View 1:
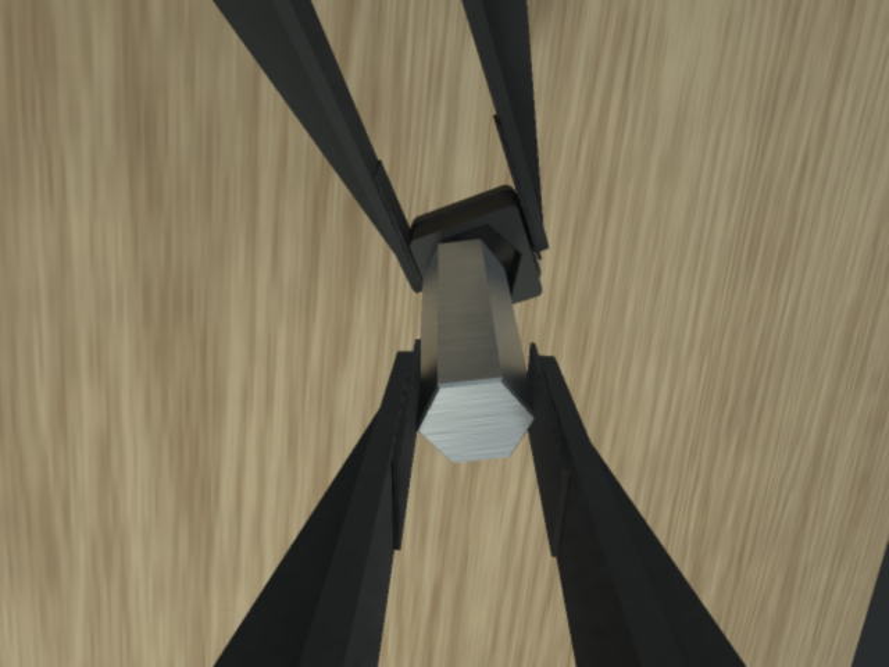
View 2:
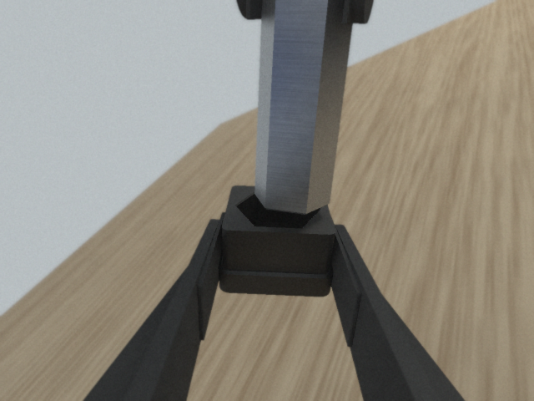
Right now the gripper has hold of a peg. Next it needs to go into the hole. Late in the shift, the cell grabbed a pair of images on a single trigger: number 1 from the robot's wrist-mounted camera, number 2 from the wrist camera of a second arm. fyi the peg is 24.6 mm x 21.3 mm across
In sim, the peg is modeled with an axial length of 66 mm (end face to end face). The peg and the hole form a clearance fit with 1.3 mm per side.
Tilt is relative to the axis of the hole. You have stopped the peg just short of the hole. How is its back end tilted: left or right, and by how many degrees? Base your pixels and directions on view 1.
Right, 1.6°

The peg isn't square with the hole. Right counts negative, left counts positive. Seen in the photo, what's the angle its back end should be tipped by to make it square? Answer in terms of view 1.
1.6°

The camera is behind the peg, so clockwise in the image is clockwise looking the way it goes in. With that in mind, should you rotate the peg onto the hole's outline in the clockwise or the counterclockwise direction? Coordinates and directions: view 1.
Rotate it in the counterclockwise direction.

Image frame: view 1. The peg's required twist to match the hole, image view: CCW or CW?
CCW

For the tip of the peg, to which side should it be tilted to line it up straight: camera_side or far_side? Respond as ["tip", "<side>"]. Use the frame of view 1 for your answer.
["tip", "far_side"]

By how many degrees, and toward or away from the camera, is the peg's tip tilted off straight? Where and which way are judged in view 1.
6.9 degrees, toward the camera.
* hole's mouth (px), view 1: [477, 268]
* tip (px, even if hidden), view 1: [463, 273]
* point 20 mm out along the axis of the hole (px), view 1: [479, 293]
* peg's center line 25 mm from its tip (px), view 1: [467, 316]
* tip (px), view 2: [291, 200]
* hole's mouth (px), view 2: [278, 206]
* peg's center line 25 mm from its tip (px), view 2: [297, 121]
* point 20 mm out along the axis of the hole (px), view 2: [281, 149]
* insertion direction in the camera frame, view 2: [-0.04, 0.88, 0.48]
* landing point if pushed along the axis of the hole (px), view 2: [290, 209]
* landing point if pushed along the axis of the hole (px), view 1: [463, 269]
